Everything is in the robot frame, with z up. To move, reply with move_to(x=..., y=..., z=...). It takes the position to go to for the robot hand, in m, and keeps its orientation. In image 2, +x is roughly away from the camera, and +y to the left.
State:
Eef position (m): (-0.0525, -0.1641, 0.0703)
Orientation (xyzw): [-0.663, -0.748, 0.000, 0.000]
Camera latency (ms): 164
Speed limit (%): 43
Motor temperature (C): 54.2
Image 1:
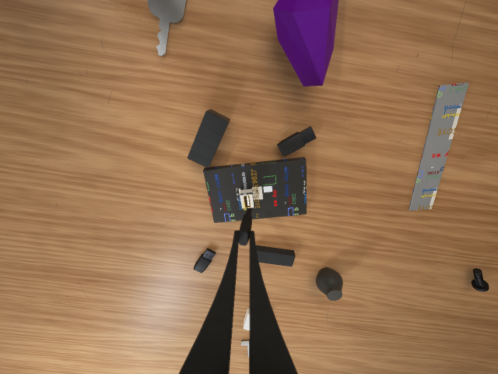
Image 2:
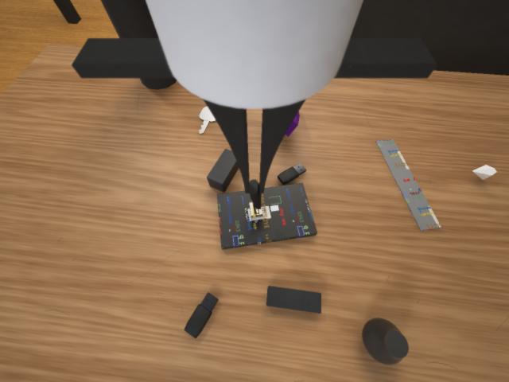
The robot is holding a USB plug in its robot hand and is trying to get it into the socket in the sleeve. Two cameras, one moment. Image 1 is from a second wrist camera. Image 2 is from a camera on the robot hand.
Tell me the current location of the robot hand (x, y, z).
(-0.0525, -0.1641, 0.0703)
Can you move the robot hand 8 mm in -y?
move_to(x=-0.0525, y=-0.1721, z=0.0703)
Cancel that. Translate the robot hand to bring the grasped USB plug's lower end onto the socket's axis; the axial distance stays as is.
move_to(x=-0.0504, y=-0.1613, z=0.0703)
